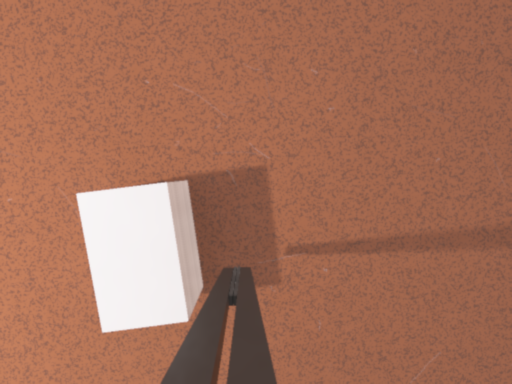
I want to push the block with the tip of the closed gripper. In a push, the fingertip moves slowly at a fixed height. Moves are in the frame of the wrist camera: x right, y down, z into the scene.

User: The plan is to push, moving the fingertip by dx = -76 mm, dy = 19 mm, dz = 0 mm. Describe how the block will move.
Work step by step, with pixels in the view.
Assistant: The push goes from (237, 270) to (128, 298).
In the view, it goes mostly left.
The center of mass is at (149, 247). Projected to the push's height, it's at (144, 251).
The push's line passes below the center of mass.
Pushing left, below the center of mass, turns it clockwise.
Answer: It slides, and turns clockwise by about 45° (seen from above).

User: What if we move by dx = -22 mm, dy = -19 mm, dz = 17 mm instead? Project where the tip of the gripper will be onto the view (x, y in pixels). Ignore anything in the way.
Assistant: (210, 239)

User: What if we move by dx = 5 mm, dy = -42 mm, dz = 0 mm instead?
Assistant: (244, 209)
